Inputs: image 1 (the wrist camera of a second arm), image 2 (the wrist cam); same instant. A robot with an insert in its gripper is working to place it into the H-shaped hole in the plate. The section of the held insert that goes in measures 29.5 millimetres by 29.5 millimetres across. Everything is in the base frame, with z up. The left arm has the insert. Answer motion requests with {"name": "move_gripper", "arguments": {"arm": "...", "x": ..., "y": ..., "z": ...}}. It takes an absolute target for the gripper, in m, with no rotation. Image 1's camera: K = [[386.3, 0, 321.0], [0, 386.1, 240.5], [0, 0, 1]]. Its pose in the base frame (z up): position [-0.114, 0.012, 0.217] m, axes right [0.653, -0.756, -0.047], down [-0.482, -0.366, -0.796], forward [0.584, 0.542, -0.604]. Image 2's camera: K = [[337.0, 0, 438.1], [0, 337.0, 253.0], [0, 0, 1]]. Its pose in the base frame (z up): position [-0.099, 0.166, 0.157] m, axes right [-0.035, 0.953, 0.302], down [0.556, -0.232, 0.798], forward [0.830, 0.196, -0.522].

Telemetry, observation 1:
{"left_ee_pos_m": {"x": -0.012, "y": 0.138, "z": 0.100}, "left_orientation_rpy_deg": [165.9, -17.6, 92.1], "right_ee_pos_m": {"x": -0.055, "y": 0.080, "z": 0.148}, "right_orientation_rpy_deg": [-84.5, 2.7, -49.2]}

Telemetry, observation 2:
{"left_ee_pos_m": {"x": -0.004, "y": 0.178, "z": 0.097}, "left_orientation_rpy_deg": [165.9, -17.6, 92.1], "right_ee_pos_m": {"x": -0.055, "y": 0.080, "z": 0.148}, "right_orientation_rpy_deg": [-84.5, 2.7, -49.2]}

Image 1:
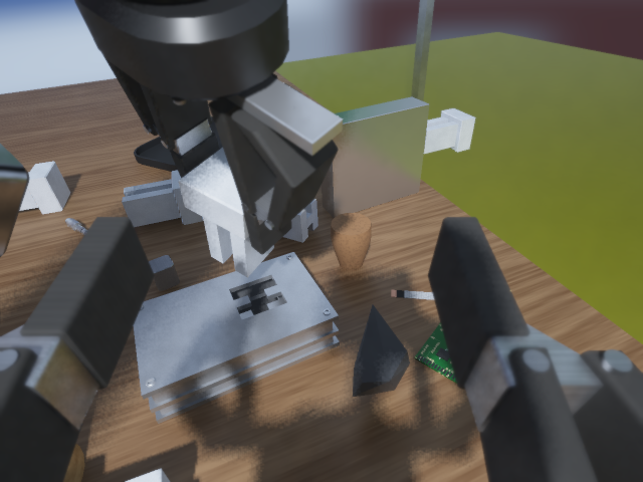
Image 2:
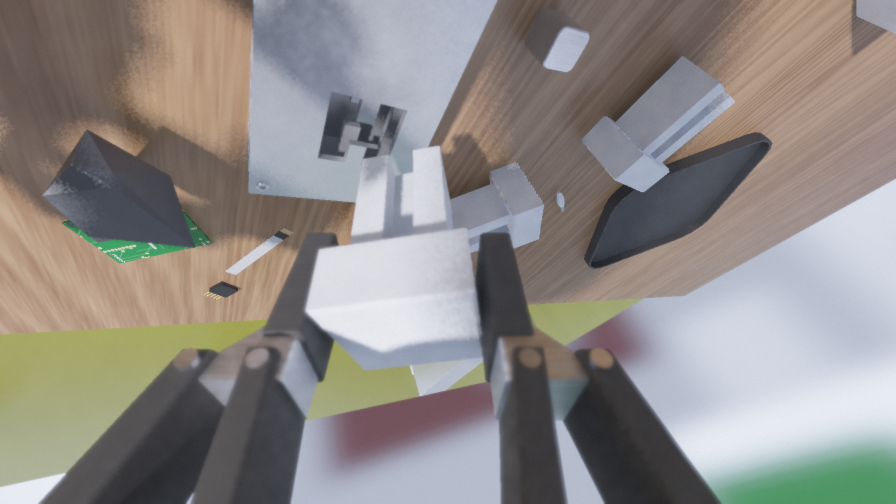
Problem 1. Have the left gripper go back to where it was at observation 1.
{"name": "move_gripper", "arguments": {"arm": "left", "x": -0.012, "y": 0.138, "z": 0.100}}

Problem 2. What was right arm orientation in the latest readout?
[-84.5, 2.7, -49.2]
